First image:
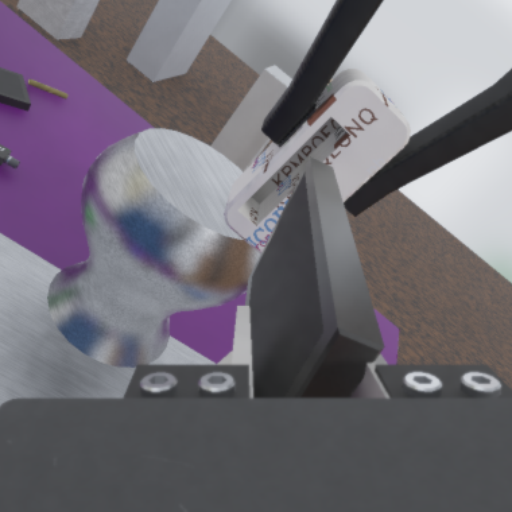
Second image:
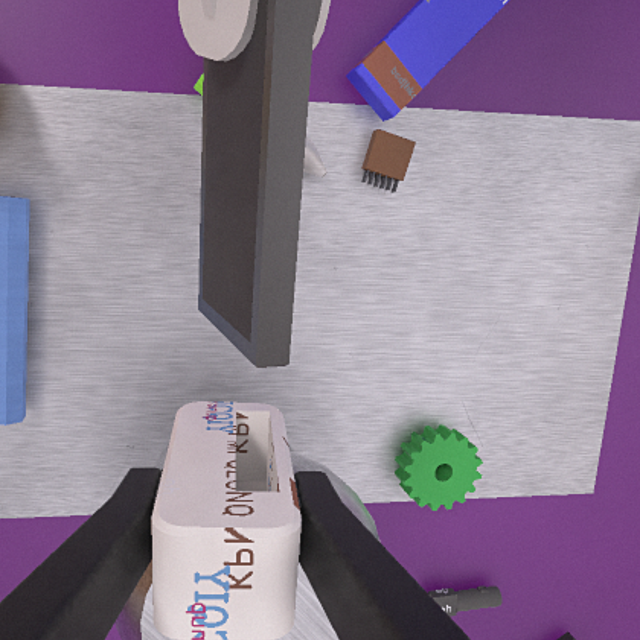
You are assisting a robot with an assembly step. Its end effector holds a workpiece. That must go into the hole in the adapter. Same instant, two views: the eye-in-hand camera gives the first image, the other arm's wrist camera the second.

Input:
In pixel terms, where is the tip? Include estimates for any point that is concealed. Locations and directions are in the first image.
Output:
[288, 225]
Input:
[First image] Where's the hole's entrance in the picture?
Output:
[291, 174]
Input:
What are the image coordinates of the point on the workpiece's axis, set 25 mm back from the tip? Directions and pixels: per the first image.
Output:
[289, 256]
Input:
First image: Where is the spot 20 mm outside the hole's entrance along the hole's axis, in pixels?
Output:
[291, 193]
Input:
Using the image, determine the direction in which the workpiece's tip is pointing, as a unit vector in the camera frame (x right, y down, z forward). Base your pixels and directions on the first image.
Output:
[0.07, -0.41, 0.91]
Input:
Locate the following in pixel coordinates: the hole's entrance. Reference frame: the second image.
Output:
[254, 445]
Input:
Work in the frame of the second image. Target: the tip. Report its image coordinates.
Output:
[238, 336]
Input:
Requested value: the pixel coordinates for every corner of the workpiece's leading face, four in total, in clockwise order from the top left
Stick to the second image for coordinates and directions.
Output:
[200, 312], [223, 311], [285, 366], [257, 368]
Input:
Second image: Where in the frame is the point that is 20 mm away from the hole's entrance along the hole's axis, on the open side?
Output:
[258, 374]
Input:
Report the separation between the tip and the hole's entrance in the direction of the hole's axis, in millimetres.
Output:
28.1 mm
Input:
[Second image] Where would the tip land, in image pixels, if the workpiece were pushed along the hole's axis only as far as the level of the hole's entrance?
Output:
[235, 435]
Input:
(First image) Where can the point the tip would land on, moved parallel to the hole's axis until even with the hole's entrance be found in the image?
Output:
[289, 195]
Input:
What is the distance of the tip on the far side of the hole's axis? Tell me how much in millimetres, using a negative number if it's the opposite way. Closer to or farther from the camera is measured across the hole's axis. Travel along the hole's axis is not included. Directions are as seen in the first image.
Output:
8.4
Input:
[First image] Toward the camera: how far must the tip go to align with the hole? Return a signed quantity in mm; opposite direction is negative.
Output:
8.4
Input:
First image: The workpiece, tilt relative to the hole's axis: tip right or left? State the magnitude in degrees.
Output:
Left, 1 deg
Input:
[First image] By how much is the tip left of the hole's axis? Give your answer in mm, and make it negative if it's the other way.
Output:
0.6
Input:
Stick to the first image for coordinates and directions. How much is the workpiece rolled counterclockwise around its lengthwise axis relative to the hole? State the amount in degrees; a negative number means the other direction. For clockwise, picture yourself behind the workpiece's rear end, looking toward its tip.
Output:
18
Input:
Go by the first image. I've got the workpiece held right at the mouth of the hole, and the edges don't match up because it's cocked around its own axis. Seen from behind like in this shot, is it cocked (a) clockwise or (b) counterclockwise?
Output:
b
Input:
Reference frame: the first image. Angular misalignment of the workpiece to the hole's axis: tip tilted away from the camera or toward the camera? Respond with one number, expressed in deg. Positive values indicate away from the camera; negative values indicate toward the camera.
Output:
2
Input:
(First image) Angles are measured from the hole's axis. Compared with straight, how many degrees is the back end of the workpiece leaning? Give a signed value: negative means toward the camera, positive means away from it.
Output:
-2°
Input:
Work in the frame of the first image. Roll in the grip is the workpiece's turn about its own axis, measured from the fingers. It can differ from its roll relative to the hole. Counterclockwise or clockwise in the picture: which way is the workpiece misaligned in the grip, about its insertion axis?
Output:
clockwise
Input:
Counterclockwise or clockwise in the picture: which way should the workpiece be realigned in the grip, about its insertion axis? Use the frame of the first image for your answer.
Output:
counterclockwise
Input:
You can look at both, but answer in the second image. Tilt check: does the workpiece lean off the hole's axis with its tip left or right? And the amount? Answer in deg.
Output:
Left, 1 deg
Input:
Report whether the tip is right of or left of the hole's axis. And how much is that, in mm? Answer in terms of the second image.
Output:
Left, 5.4 mm
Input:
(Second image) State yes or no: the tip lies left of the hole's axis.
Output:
Yes
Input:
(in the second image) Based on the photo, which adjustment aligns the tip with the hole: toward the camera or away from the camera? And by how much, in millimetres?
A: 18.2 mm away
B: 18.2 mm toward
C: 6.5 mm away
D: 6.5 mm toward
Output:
D
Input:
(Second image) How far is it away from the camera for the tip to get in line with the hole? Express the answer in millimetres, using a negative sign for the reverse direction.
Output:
-6.5
